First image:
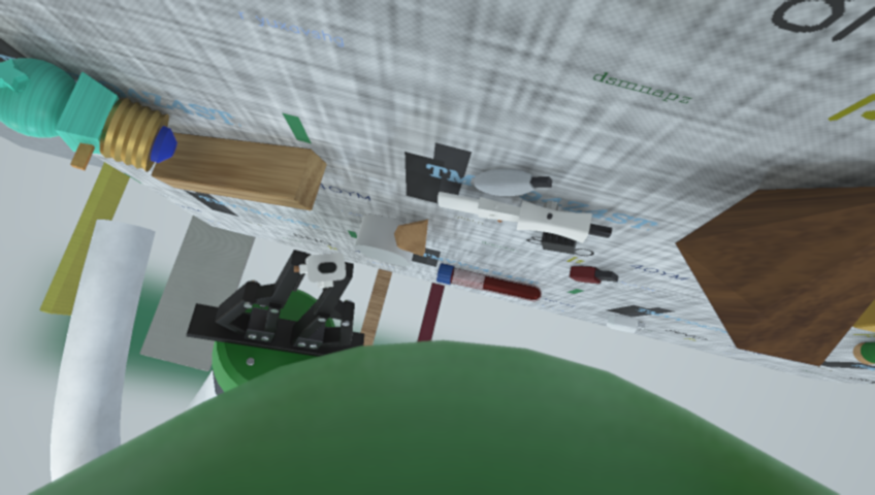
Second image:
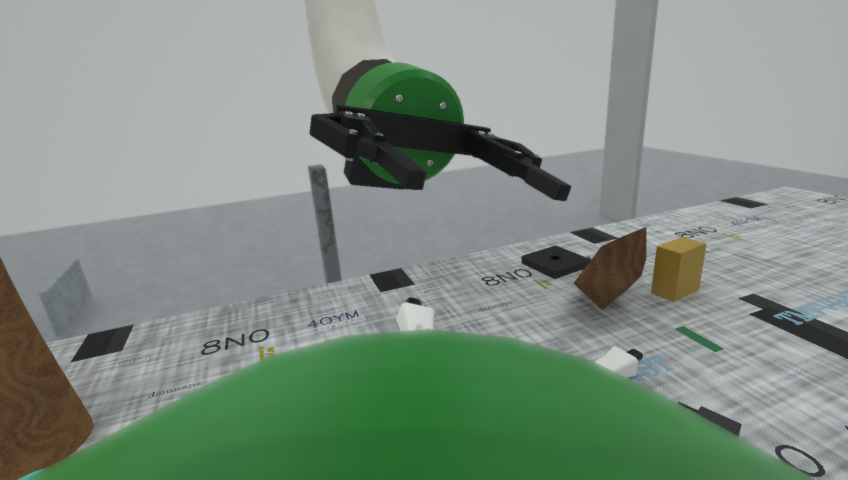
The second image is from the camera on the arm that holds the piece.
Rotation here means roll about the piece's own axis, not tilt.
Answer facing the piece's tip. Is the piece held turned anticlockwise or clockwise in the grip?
Anticlockwise

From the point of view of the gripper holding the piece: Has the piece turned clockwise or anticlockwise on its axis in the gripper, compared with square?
Clockwise
